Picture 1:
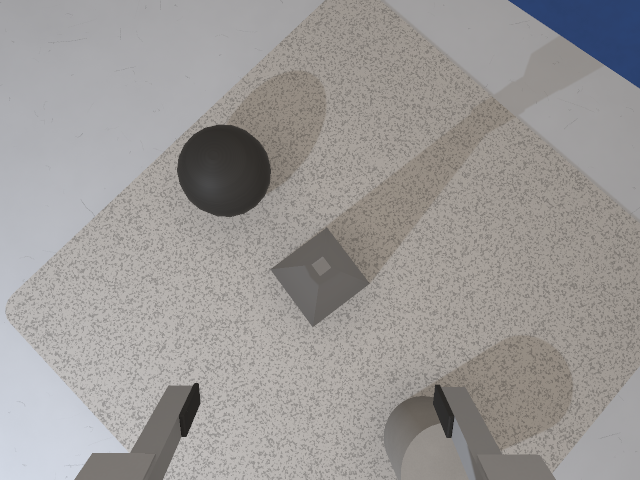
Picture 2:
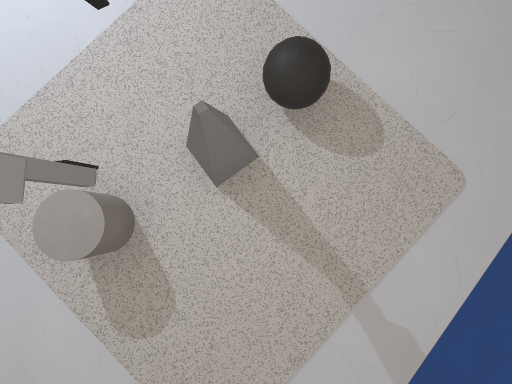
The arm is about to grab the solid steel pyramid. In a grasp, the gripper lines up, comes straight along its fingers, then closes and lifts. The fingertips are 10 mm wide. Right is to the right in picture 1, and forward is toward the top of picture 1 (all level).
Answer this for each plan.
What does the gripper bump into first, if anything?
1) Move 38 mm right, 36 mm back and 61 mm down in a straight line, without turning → Nothing
